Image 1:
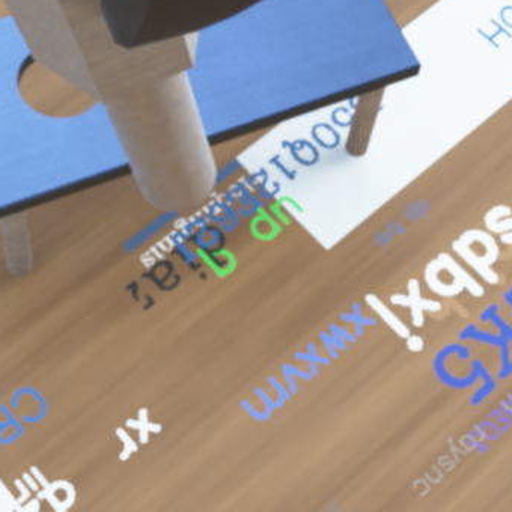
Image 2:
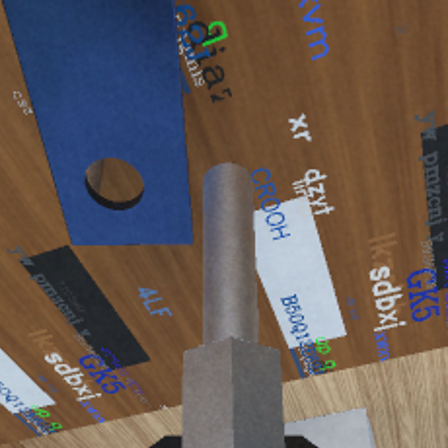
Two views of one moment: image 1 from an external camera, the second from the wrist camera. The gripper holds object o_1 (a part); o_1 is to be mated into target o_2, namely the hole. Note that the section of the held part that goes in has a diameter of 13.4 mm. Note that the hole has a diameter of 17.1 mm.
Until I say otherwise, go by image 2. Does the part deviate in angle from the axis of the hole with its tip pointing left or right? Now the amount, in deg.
2° left
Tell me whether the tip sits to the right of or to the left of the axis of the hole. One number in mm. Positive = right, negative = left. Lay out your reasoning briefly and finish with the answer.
Tip at [227, 178], hole at [114, 185]
Gap along the axis ≈ 12.0 mm
Pushed straight in, it lands at [227, 151]
Its miss has a component of 110.6 px right
Scale that way ≈ 3.55 px/mm
Offset = 110.6 / 3.55 = 31.2 mm
Answer: 31.2
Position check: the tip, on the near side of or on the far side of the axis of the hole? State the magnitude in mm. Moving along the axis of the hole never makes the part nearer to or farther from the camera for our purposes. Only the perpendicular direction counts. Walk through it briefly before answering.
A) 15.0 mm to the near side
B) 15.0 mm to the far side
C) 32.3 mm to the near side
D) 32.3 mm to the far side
Image 2: tip at [227, 178], hole at [114, 185]
Image 1: tip at [178, 178], hole at [61, 79]
Let g be the gap along the axis, d the offset away from image 2's camera, and s the offset to the right in image 2
s ≈ 31.2 mm
In image 2 it looks -8.3 mm out along the axis: 0.59 g + 0.8 d - 0.11 s = -8.3
In image 1 it looks 18.6 mm across the axis (right is positive): -0.99 d + 0.12 s = 18.6
Solving: g = 12.1 mm, d = -15.0 mm
Answer: A
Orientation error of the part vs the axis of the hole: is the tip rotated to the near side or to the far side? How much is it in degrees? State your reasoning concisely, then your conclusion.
If it were straight, the part would be seen about 35° from end-on
It's seen about 46° from end-on
Its tail end leans 46 - 35 = 11° to the far side, so its tip points to the near side
Answer: 11° to the near side
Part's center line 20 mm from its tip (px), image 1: [160, 130]
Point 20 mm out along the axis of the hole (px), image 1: [57, 20]
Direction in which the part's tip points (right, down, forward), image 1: [0.15, 0.46, 0.88]
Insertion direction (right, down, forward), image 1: [-0.02, 0.54, 0.84]
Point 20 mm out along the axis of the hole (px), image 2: [108, 231]
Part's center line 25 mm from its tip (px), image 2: [229, 256]
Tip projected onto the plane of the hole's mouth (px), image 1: [176, 209]
